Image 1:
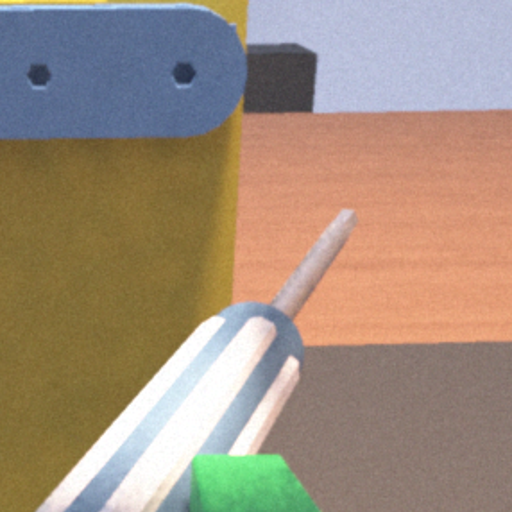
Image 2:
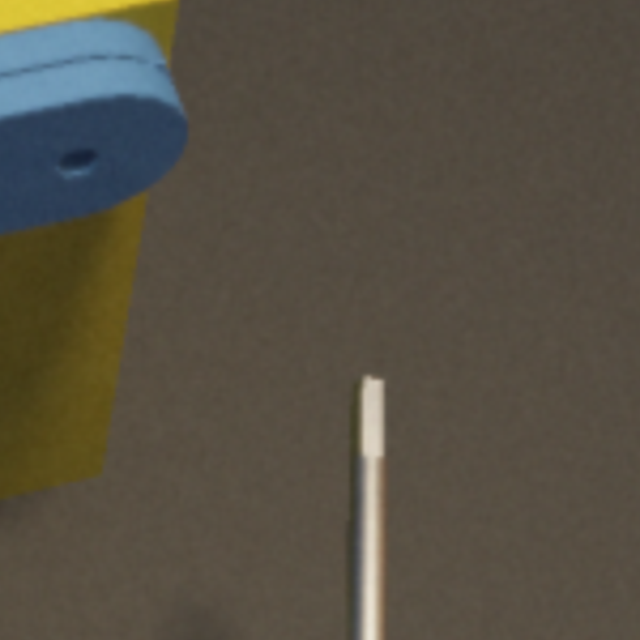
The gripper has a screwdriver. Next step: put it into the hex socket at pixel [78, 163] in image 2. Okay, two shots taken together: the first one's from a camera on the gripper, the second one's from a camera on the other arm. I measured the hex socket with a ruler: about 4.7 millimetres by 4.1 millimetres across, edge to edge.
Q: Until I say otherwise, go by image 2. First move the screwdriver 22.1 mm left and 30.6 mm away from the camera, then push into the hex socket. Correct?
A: Not yet. That move goes the wrong way. Tilt the screwdriver's tail end 20 degrees right and 6 degrees away from the camera, pivoting on its tip. Move the screwdriver 22.1 mm left and 30.6 mm towards the camera. Then push it straight in.
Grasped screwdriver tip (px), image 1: (347, 219)
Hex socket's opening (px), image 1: (184, 74)
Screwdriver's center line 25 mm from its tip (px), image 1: (323, 253)
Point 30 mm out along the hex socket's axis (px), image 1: (196, 97)
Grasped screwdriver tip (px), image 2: (369, 383)
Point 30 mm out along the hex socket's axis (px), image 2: (158, 406)
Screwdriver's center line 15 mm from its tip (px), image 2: (368, 503)
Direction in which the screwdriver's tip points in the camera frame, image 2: [0.11, -0.87, 0.47]
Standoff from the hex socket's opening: 23.9 mm
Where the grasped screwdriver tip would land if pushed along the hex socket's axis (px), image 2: (302, 214)
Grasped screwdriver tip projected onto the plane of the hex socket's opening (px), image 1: (323, 191)
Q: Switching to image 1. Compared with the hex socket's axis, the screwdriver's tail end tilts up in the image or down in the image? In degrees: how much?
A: 0 degrees
